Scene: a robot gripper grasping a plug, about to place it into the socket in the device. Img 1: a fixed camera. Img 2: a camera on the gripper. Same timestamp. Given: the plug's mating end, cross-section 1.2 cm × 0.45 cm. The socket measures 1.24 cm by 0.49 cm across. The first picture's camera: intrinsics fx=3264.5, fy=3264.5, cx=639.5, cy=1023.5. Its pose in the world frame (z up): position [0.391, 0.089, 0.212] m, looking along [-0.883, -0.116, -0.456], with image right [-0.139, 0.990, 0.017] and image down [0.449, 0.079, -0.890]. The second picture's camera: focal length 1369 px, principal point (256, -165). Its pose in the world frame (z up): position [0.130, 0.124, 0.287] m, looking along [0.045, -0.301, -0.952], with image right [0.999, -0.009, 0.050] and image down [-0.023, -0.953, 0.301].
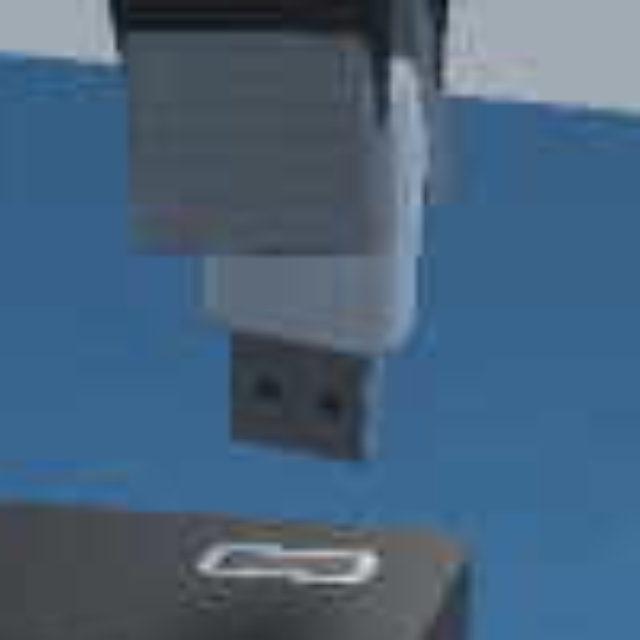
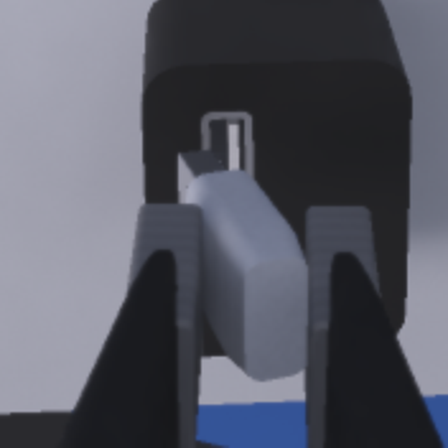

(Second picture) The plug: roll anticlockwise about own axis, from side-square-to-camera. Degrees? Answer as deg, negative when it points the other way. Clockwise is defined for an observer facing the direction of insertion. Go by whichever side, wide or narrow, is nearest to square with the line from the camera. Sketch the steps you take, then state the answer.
Across its tip, its midline runs from (178, 196) to (211, 191)
Square to the camera, that would run from (180, 203) to (209, 183)
So it's rolled about 29° clockwise
Answer: -29
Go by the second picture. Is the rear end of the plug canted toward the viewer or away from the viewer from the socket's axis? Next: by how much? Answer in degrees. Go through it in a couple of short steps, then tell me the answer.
Tip at (195, 193)
30 mm back along its center line: (265, 301)
If it were straight, that would be at (196, 342)
The difference has a component of 30.8 px toward the viewer
At about 7.63 px/mm, that's 30.8 / 7.63 = 4.0 mm
Its rear end leans asin(4.0 / 30) = 8° that way, so its tip points away from the viewer
Answer: 8° toward
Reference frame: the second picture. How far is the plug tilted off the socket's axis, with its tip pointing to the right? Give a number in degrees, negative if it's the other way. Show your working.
Tip at (195, 193)
30 mm back along its center line: (265, 301)
If it were straight, that would be at (196, 342)
The difference has a component of 69.6 px to the right
At about 9.02 px/mm, that's 69.6 / 9.02 = 7.7 mm
Its rear end leans asin(7.7 / 30) = 15° that way, so its tip points to the left
Answer: -15
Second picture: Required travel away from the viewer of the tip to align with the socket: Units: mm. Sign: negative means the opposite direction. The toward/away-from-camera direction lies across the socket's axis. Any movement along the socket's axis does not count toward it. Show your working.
The second picture: tip at (195, 193), socket at (227, 158)
The first picture: tip at (302, 441), socket at (288, 563)
Let g be the gap along the axis, d the offset away from the second picture's camera, and s the offset to the right in the second picture
s ≈ -4.5 mm
In the second picture it looks 4.3 mm out along the axis: 0.51 g + 0.86 d + 0.02 s = 4.3
In the first picture it looks 10.3 mm out along the axis: 0.95 g + 0.08 d - 0.32 s = 10.3
Solving: g = 9.4 mm, d = -0.4 mm
Answer: +0.4
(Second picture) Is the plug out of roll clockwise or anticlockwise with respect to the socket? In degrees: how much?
1° clockwise
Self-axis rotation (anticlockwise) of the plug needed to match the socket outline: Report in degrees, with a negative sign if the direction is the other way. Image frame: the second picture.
+1
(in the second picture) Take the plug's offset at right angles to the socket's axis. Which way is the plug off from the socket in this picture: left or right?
left
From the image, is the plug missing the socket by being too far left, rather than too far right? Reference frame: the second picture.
Yes
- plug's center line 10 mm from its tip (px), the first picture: (308, 338)
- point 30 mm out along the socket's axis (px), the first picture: (276, 208)
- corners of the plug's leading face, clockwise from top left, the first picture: (241, 413), (378, 440), (365, 469), (226, 441)
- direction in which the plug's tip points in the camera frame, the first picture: [-0.12, 0.73, 0.68]
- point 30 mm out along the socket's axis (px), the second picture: (235, 292)
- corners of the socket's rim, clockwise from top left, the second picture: (209, 119), (244, 118), (245, 196), (210, 198)
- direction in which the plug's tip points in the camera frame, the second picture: [-0.30, -0.15, 0.94]
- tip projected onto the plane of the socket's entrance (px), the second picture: (194, 156)
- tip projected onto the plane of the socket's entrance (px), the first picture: (306, 547)
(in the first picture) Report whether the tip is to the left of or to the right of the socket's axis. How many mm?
1.5 mm right
